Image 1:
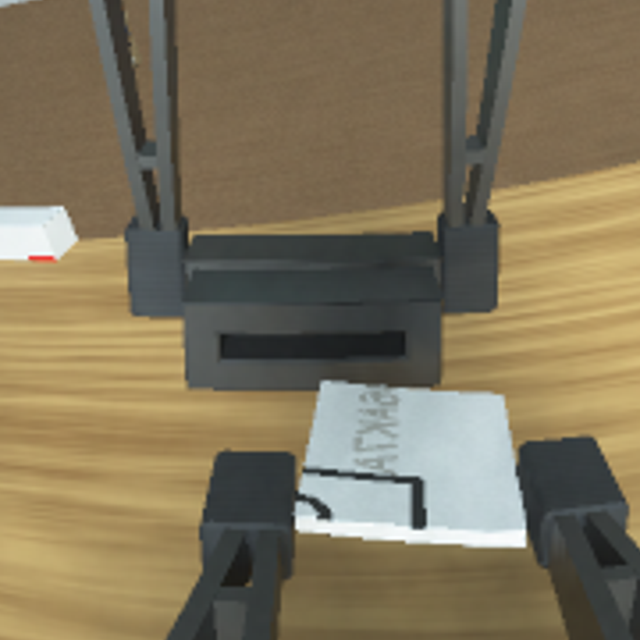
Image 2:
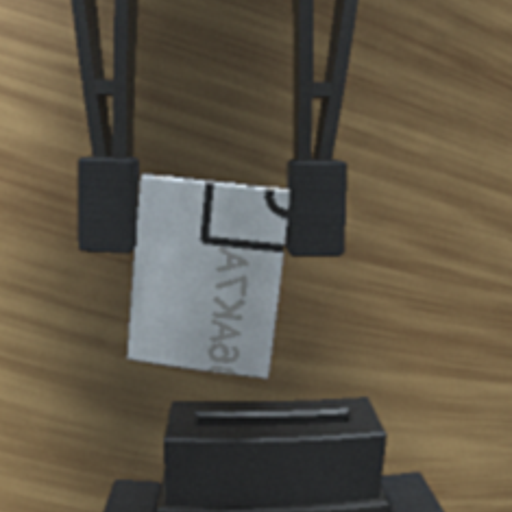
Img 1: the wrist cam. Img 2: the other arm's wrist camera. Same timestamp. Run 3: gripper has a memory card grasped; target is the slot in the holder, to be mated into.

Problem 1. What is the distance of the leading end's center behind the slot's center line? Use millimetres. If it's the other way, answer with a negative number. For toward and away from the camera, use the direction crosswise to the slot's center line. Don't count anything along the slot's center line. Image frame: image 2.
3.5
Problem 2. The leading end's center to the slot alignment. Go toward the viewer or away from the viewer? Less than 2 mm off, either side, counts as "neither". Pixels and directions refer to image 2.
Toward
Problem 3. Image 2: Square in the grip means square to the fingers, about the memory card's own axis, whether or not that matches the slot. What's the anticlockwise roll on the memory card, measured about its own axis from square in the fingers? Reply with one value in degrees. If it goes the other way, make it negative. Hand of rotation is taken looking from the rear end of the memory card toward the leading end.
-5.6
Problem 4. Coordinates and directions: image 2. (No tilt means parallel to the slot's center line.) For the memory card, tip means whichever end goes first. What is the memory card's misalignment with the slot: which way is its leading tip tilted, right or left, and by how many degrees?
Left, 5.5 degrees
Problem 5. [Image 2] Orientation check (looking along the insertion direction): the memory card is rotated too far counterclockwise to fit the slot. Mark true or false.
False
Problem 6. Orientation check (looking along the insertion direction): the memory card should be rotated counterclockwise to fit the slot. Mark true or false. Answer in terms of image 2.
True
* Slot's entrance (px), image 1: x=313, y=348
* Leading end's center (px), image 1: x=411, y=394
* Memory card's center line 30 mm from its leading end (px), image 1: x=409, y=524
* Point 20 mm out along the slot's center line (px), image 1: x=312, y=415
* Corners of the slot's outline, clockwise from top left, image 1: x=220, y=336, x=406, y=334, x=405, y=357, x=221, y=360
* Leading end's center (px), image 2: x=197, y=367
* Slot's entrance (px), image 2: x=273, y=418
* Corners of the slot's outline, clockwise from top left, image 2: x=198, y=413, x=346, y=410, x=350, y=420, x=197, y=424
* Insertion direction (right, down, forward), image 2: [0.00, 1.00, 0.02]
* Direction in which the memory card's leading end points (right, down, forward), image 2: [-0.09, 1.00, 0.00]
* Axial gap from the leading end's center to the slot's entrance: 8.2 mm
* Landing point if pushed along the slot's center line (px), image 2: x=198, y=408
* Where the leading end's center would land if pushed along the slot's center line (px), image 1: x=406, y=368
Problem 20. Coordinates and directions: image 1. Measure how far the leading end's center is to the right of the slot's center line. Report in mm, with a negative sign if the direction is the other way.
12.6
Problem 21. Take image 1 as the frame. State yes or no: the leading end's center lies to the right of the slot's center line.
Yes
